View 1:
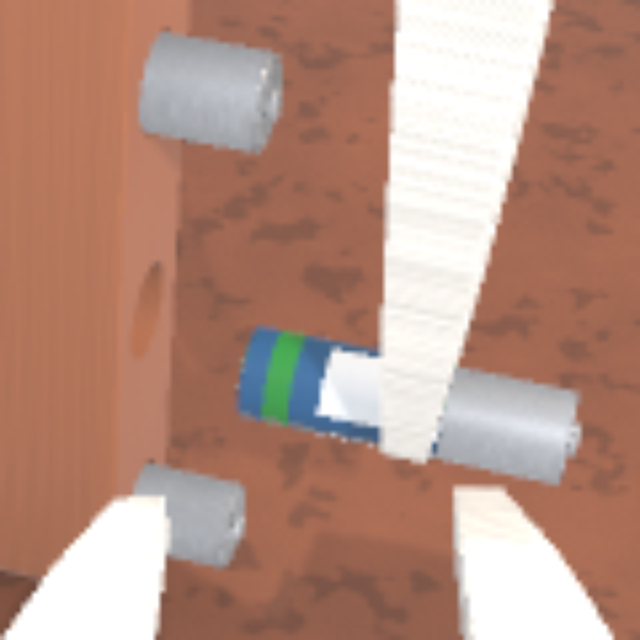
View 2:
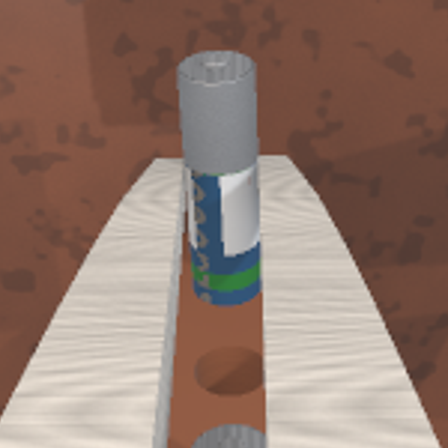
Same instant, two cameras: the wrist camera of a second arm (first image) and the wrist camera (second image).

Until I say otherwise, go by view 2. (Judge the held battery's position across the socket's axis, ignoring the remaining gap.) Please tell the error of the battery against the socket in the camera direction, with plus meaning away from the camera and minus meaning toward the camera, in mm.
+7.0 mm

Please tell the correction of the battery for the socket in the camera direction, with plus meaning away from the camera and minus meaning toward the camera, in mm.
-7.0 mm

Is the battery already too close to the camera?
No
